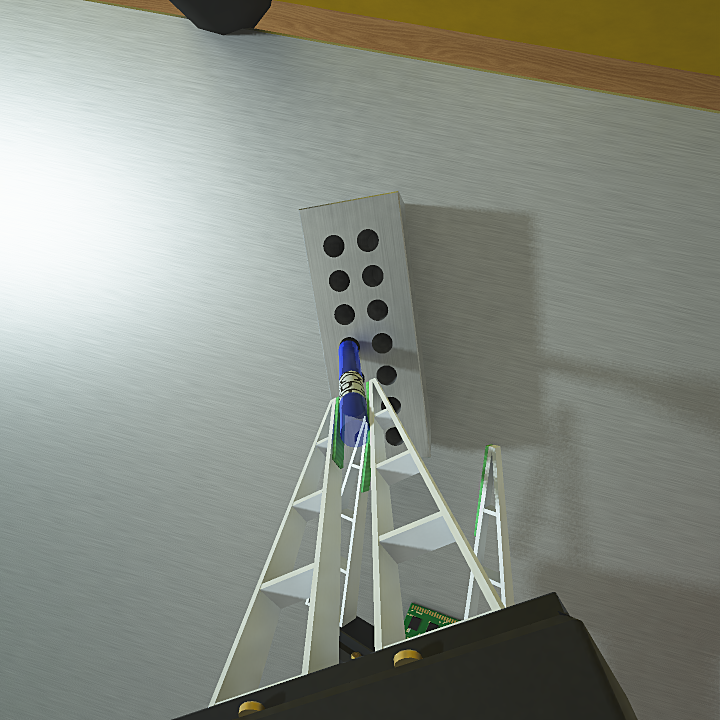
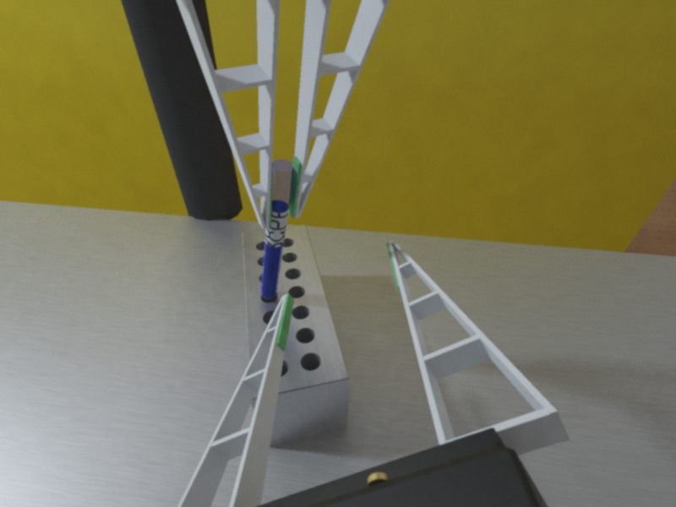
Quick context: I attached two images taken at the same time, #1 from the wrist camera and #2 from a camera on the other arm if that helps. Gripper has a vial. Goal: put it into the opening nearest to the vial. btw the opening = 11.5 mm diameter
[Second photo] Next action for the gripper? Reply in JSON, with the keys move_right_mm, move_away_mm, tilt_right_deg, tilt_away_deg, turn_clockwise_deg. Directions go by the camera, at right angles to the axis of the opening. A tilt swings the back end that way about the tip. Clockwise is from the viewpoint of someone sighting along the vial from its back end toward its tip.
{"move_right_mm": 0.2, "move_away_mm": 0.3, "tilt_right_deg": -10, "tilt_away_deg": 8, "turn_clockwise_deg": 0}
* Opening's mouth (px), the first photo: (349, 347)
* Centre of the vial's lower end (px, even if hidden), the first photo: (348, 349)
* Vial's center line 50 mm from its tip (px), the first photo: (351, 383)
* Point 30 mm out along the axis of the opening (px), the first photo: (339, 359)
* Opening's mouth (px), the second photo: (269, 296)
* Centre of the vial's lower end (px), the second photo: (268, 293)
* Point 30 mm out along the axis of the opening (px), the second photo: (263, 262)
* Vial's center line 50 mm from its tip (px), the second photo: (274, 238)
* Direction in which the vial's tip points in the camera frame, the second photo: [-0.21, 0.69, 0.69]
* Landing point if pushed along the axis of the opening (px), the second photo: (269, 296)
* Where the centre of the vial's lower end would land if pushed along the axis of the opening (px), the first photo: (349, 347)
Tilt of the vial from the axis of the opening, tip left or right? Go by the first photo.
Left
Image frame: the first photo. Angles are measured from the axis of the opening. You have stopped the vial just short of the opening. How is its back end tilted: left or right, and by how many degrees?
Right, 11.1°
